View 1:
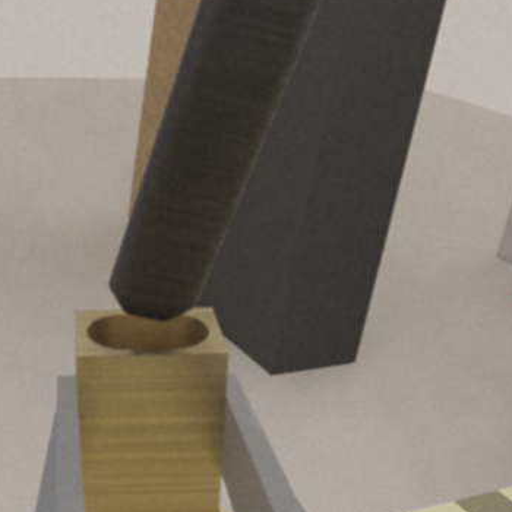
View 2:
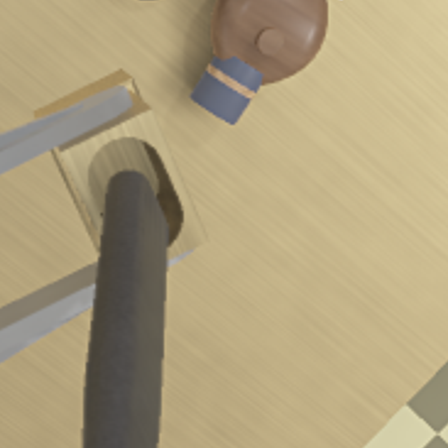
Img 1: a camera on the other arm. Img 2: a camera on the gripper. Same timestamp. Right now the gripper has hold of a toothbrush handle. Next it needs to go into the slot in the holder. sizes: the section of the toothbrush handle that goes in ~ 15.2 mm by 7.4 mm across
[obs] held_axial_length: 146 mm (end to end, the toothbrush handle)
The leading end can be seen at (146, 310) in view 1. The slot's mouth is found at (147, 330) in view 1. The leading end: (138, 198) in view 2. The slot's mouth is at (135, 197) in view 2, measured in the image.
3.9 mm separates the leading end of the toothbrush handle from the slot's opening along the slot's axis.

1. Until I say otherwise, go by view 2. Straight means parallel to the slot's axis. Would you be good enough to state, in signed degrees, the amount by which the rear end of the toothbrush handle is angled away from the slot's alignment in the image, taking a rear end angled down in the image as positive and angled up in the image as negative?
+19°
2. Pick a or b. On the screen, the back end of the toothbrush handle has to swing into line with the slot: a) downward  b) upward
b
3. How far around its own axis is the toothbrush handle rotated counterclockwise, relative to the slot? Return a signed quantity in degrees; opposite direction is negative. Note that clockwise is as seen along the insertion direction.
-1
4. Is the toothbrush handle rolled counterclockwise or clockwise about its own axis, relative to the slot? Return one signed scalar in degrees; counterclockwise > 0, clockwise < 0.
-1
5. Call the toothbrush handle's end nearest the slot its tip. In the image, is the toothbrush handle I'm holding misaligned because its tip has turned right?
Yes
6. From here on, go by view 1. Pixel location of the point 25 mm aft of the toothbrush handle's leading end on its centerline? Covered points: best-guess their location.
(190, 189)
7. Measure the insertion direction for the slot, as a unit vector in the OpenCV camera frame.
[0.02, 0.92, 0.39]
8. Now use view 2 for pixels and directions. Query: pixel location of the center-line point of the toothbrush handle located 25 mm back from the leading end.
(132, 275)
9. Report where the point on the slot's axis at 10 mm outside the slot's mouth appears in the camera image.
(142, 207)
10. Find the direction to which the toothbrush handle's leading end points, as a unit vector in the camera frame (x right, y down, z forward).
[0.13, -0.60, 0.79]
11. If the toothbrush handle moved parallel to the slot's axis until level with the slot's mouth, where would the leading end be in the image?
(136, 195)
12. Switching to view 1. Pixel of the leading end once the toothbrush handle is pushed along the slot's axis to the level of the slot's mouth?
(145, 330)
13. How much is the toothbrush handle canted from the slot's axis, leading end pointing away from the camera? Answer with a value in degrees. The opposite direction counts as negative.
14
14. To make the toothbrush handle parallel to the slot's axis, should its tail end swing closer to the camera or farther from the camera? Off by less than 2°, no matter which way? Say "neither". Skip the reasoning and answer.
Farther
